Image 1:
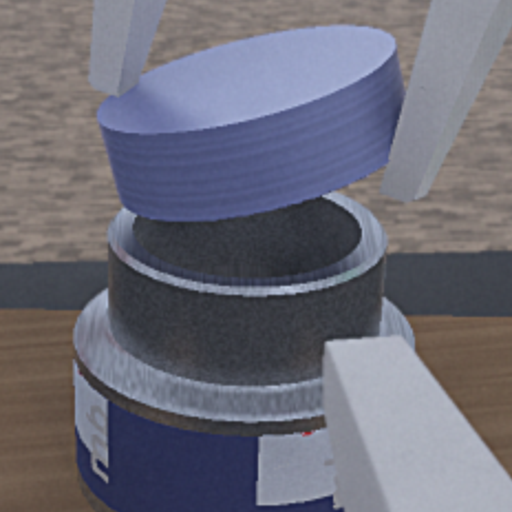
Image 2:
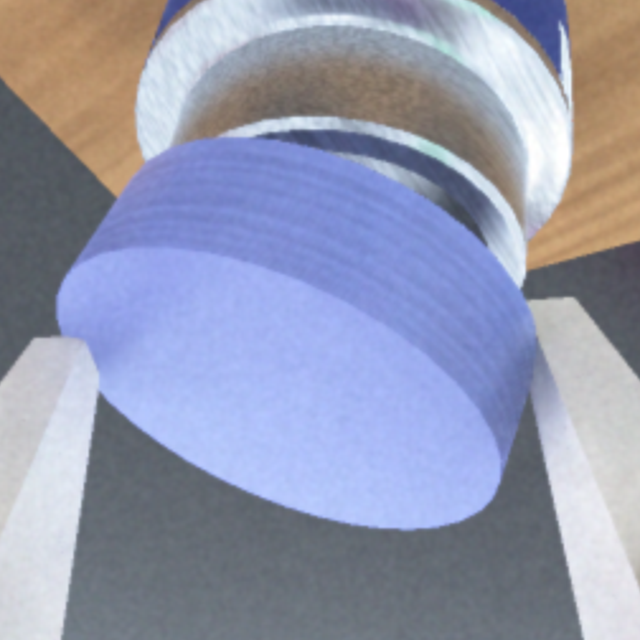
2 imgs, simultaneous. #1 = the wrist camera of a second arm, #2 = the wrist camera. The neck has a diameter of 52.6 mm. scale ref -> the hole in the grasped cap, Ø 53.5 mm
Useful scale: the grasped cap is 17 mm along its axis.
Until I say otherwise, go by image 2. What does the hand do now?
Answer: Swing the grasped cap's rear end 14 degrees to the right and 6 degrees nearer to the camera, pivoting on its leading end. Move the grasped cap 0.8 mm to the right and 6.3 mm further from the camera. Then push it straight on.
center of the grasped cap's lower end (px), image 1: (264, 160)
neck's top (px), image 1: (246, 227)
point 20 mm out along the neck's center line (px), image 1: (250, 127)
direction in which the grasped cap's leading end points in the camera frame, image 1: [0.25, 0.89, 0.37]
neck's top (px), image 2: (335, 265)
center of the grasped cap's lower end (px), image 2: (324, 298)
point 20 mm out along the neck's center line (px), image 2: (317, 384)
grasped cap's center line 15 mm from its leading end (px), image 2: (277, 394)
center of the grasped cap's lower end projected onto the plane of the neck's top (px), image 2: (334, 234)
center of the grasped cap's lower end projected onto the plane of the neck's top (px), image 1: (262, 215)
